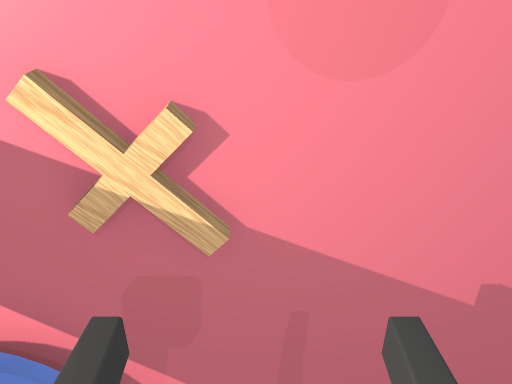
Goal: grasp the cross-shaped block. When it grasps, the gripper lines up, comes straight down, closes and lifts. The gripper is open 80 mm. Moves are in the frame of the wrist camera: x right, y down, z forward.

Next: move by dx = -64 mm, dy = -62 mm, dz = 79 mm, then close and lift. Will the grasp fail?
No.

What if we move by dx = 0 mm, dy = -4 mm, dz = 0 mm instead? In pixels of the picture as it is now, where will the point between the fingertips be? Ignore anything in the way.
(255, 324)

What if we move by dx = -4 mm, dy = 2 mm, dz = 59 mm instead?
(246, 295)
